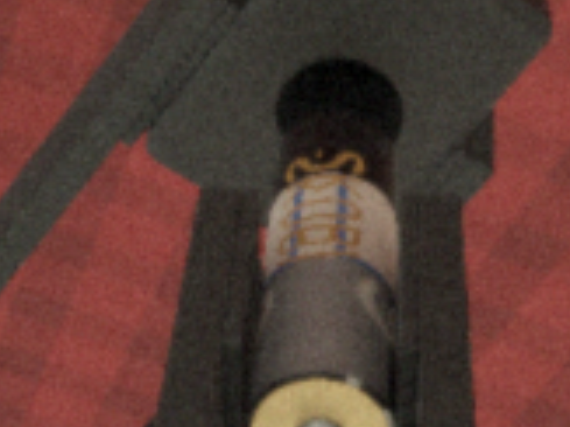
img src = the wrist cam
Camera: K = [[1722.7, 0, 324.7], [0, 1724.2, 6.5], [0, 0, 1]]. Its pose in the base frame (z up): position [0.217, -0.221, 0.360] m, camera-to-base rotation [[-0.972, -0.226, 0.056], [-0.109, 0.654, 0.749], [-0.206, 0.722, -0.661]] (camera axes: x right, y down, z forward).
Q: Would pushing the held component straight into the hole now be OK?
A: Yes. It's lined up and straight, so guide it straight in.
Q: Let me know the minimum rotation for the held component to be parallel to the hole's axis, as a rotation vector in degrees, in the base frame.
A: [0, 0, 0]
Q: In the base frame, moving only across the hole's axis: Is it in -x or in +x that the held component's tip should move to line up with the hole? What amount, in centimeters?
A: 0.00 cm
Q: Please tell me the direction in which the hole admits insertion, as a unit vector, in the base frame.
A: [0.11, 0.39, -0.91]
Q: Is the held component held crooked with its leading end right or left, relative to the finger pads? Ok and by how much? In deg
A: 0°
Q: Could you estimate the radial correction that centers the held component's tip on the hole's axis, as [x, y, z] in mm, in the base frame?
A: [0.0, 0.0, 0.0]
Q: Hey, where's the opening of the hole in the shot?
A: (339, 114)
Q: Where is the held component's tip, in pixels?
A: (336, 161)
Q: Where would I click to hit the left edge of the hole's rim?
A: (275, 111)
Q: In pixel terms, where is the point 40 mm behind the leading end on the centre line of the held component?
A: (324, 369)
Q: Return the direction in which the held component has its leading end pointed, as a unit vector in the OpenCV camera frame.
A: [0.04, -0.43, 0.90]
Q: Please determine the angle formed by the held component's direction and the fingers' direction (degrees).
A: 0°
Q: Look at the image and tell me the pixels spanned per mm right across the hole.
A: 8.0
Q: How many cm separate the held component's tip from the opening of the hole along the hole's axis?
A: 1.14 cm
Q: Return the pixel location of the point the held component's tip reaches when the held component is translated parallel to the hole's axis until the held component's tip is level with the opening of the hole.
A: (339, 114)
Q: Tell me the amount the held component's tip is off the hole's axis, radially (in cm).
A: 0.00 cm
